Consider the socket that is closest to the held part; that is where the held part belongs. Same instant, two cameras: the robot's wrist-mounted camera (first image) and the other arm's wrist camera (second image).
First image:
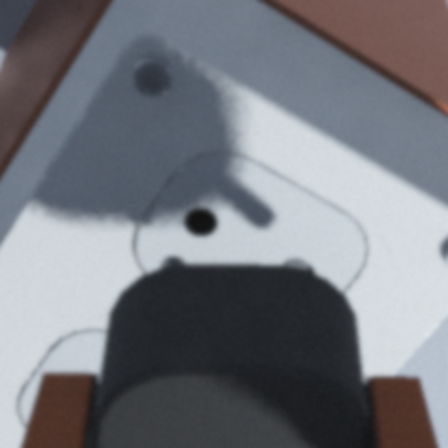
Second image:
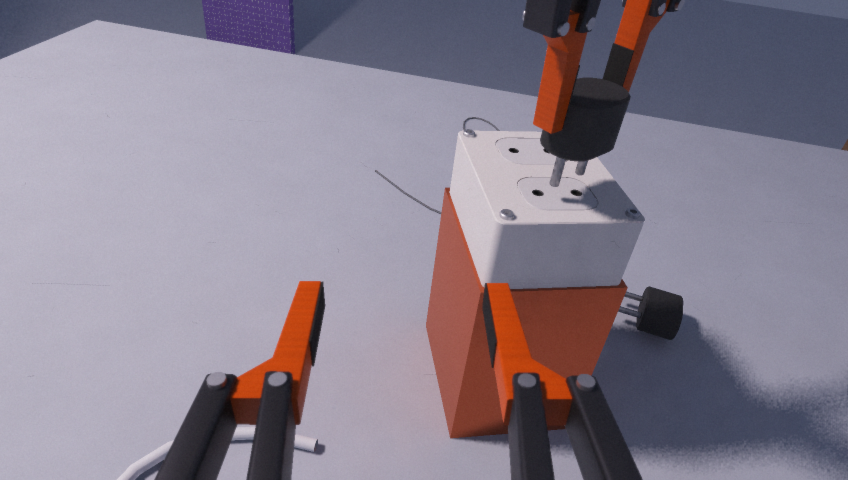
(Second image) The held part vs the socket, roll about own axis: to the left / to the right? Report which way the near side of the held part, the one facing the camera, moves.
right

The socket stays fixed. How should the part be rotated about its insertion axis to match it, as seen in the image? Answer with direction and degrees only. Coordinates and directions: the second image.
clockwise 32 degrees

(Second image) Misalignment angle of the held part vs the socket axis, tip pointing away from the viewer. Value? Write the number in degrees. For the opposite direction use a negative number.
0

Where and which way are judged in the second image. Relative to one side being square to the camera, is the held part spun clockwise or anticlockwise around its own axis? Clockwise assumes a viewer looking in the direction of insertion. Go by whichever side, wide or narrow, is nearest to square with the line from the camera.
clockwise

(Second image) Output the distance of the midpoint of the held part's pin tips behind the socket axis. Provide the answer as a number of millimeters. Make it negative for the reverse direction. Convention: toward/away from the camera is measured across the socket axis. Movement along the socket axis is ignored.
1.5

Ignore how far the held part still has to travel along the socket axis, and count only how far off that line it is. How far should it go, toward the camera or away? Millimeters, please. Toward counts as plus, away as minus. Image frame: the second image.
+1.5 mm
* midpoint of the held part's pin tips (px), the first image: [234, 266]
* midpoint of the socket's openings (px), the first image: [250, 249]
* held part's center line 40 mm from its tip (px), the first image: [231, 432]
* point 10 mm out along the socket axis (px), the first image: [250, 284]
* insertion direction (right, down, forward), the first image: [-0.02, -0.56, 0.83]
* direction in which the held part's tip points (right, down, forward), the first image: [-0.02, -0.56, 0.83]
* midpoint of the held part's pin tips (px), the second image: [566, 179]
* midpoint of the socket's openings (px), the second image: [557, 192]
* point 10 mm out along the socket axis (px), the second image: [562, 174]
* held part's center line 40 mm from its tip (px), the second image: [590, 97]
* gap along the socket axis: 7.2 mm
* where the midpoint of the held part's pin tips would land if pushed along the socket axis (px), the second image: [563, 192]
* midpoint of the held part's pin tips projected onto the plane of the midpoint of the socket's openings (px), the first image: [234, 242]
